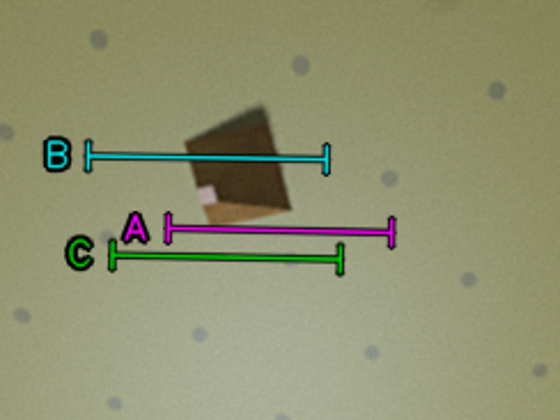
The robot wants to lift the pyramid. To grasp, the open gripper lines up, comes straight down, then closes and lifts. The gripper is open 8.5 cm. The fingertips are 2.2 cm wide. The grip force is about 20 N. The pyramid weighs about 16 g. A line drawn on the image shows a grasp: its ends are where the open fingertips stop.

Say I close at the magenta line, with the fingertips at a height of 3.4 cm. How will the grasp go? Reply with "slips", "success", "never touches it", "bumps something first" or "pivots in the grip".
slips
